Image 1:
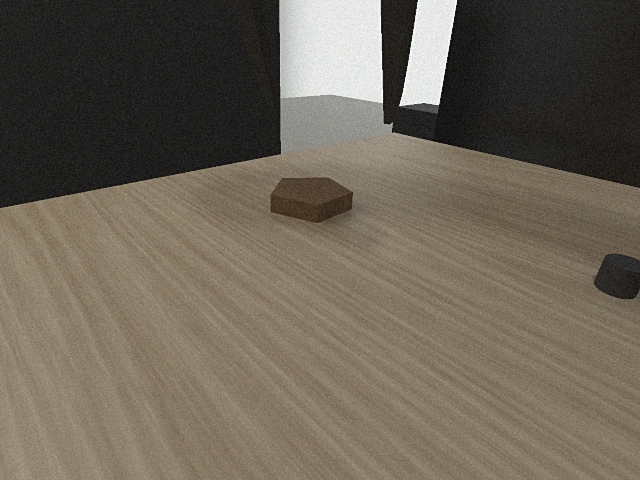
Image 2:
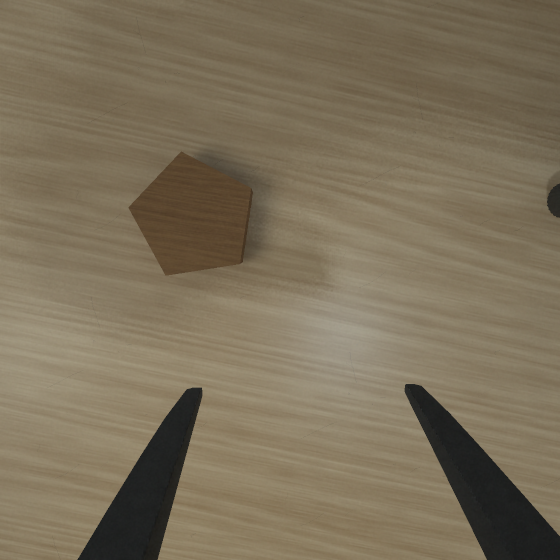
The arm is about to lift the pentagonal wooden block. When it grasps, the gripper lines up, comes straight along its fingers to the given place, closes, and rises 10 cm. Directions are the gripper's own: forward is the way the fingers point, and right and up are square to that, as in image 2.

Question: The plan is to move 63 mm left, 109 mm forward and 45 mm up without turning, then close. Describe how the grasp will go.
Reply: It's held firmly, and lifts cleanly.

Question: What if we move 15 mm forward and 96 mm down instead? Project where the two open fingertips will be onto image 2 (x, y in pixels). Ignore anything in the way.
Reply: (224, 516) and (373, 513)

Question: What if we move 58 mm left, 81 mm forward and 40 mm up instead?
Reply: (124, 241) and (264, 240)

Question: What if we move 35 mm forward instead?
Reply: (216, 343) and (379, 340)

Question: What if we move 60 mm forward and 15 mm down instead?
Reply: (225, 342) and (364, 340)
